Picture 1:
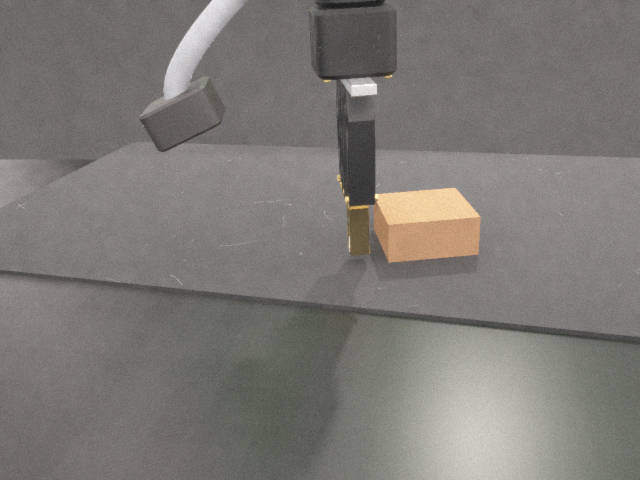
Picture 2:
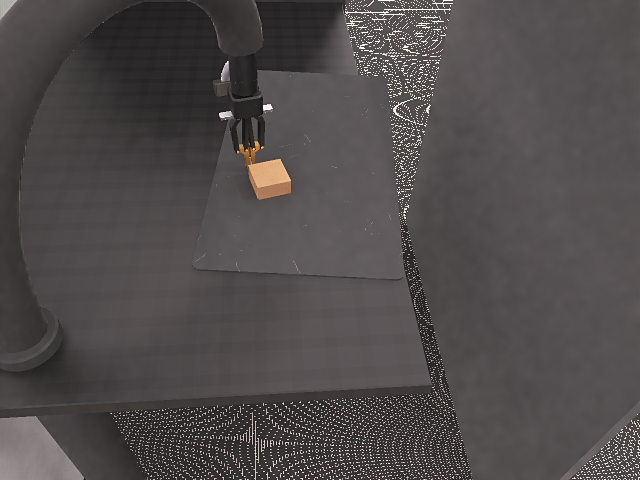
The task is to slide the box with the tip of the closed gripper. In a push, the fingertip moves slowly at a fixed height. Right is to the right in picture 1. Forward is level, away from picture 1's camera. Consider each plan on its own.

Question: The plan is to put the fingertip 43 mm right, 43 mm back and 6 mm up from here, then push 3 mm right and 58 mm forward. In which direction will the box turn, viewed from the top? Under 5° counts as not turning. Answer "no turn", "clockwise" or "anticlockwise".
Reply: no turn

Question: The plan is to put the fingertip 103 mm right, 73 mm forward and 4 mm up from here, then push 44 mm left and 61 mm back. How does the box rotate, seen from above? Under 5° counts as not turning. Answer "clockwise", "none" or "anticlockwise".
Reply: clockwise

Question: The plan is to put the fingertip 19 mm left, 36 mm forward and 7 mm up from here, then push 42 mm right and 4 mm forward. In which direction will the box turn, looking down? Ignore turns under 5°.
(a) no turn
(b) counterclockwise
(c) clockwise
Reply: c
